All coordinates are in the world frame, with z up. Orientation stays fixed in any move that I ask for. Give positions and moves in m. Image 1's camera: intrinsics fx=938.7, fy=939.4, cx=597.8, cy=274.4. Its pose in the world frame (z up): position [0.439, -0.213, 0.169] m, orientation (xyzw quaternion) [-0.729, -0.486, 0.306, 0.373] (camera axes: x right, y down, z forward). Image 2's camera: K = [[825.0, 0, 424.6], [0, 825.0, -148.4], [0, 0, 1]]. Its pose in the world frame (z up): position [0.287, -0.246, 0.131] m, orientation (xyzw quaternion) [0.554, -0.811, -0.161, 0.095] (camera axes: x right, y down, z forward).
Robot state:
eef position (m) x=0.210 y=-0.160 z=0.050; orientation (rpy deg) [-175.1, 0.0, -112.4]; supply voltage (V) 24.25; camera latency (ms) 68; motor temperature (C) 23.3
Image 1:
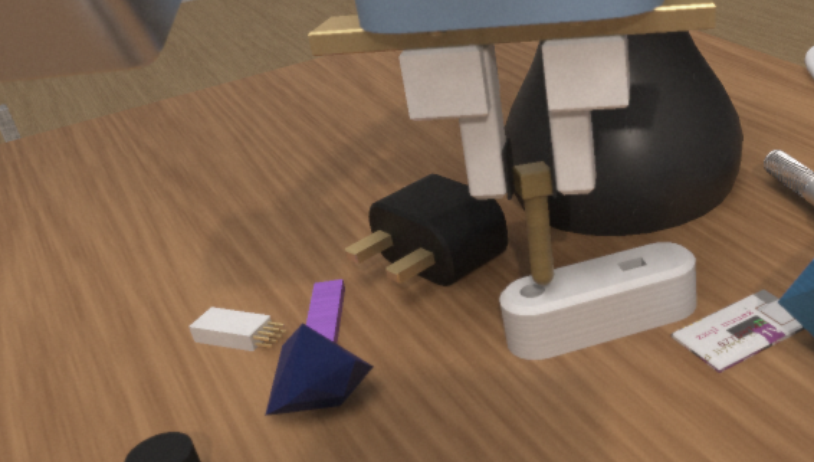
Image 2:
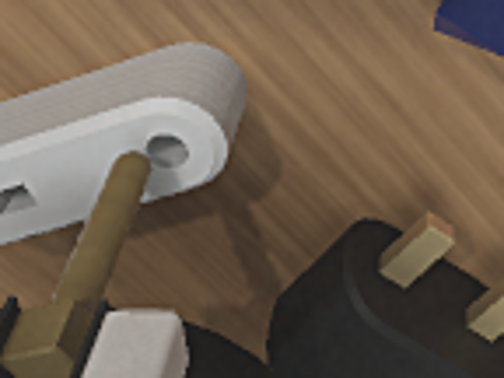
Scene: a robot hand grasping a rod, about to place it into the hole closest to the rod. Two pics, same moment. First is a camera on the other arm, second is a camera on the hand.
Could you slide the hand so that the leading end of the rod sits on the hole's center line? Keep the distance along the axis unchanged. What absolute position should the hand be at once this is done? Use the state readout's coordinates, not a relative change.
x=0.207 y=-0.163 z=0.050

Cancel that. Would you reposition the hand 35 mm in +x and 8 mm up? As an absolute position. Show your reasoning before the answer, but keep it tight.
Now at x=0.210 y=-0.160 z=0.050
Move by x=0.035 y=0.000 z=0.008
x: 0.210 + 0.035 = 0.245
y: -0.160 + 0.000 = -0.160
z: 0.050 + 0.008 = 0.058
Final answer: x=0.245 y=-0.160 z=0.058
